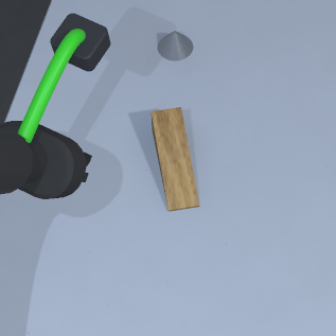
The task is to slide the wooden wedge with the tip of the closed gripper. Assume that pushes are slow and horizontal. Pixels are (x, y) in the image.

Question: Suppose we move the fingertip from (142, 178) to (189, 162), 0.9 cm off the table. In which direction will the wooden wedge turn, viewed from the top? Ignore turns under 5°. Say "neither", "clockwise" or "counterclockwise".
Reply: counterclockwise

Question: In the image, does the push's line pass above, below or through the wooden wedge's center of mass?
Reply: Below it

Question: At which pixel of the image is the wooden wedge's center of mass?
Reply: (172, 150)

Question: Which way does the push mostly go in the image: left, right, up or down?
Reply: right
